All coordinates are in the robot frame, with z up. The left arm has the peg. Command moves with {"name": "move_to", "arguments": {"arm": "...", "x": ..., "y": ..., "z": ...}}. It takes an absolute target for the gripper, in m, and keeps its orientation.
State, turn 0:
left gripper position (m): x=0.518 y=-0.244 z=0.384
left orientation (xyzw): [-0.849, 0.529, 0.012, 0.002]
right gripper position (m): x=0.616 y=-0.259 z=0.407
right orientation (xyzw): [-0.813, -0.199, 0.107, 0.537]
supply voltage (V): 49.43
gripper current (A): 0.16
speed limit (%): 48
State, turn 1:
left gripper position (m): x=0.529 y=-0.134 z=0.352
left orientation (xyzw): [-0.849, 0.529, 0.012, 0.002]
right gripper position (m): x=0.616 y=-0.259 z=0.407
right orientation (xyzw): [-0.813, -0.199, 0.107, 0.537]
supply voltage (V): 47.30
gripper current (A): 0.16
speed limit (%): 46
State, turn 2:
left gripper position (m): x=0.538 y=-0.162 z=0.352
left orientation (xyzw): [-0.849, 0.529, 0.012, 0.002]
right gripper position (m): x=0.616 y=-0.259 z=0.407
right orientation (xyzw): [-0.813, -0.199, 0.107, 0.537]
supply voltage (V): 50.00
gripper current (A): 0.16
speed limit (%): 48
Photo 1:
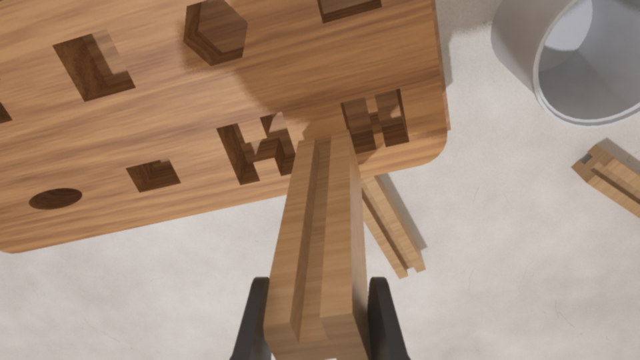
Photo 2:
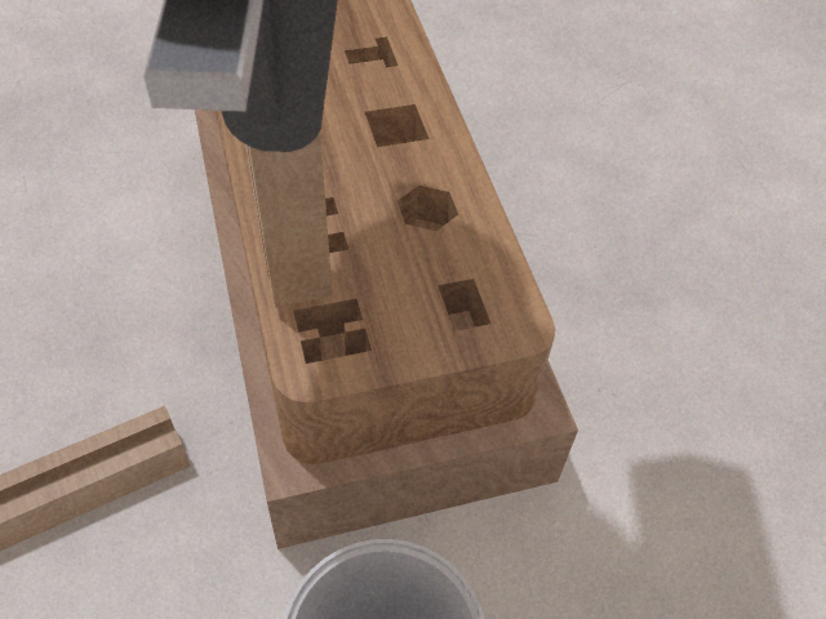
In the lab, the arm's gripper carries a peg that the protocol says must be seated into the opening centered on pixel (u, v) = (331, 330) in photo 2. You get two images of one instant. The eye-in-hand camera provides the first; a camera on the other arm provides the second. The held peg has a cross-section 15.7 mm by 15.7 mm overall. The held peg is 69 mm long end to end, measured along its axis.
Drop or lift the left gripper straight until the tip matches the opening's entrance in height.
{"name": "move_to", "arguments": {"arm": "left", "x": 0.538, "y": -0.162, "z": 0.348}}
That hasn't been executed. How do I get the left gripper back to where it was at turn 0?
{"name": "move_to", "arguments": {"arm": "left", "x": 0.518, "y": -0.244, "z": 0.384}}
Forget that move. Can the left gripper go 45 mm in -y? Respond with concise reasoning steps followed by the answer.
Now at x=0.538 y=-0.162 z=0.352
Move by x=0.000 y=-0.045 z=0.000
x: 0.538 + 0.000 = 0.538
y: -0.162 - 0.045 = -0.207
z: 0.352 + 0.000 = 0.352
Final answer: {"name": "move_to", "arguments": {"arm": "left", "x": 0.538, "y": -0.207, "z": 0.352}}
